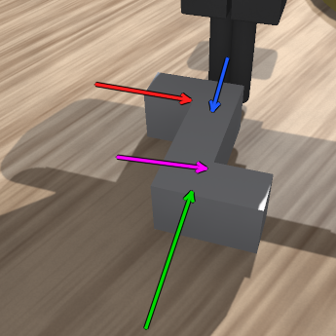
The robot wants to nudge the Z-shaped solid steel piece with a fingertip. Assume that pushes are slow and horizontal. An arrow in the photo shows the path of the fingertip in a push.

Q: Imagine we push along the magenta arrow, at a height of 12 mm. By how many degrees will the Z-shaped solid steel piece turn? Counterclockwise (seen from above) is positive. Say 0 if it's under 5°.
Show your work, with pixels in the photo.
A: The push goes from (117, 157) to (205, 168).
In the photo, it goes mostly right.
The center of mass is at (201, 152).
The push's line passes below the center of mass.
Pushing right, below the center of mass, turns it counterclockwise.
Answer: 28
